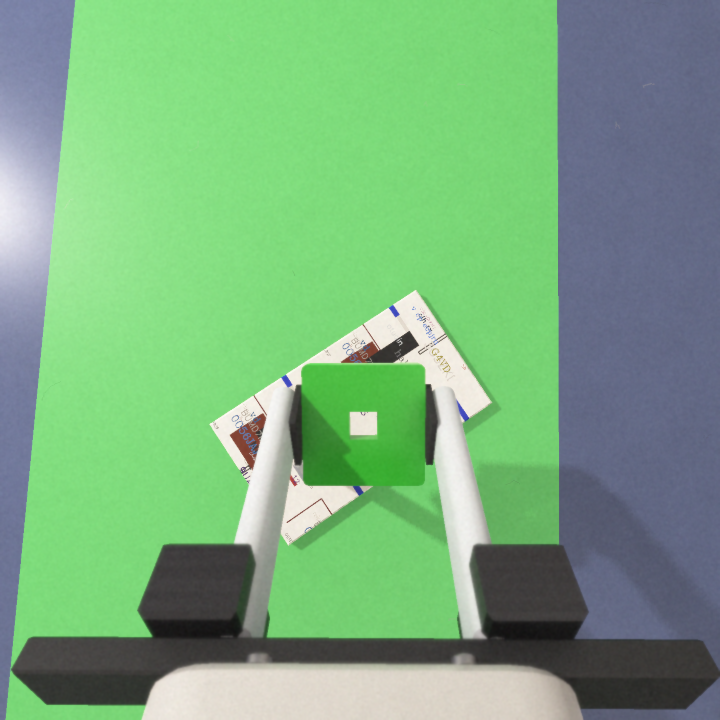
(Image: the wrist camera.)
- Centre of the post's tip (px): (305, 468)
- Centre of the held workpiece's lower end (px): (363, 421)
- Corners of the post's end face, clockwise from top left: (298, 467), (307, 461), (313, 470), (304, 476)
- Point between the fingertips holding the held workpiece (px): (363, 405)
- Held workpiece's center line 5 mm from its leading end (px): (363, 425)
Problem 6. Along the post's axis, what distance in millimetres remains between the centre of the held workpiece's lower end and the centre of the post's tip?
Can't tell exactly when looking along the axis: probably 0 to 12 mm. A look from the side would settle it.
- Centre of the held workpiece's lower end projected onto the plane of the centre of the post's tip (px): (361, 420)
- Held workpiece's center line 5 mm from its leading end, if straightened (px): (365, 422)
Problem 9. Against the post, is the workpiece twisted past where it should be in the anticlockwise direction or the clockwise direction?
clockwise
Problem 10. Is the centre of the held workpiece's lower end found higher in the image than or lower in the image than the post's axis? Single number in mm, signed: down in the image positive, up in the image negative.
-15.3
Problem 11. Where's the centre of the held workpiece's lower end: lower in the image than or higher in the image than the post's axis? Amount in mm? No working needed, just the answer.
15.3 mm higher
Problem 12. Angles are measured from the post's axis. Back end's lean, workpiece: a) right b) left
b
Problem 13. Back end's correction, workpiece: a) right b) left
a
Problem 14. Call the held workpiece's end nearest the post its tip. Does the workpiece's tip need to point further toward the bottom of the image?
Yes
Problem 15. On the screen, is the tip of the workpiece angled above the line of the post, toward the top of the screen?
Yes
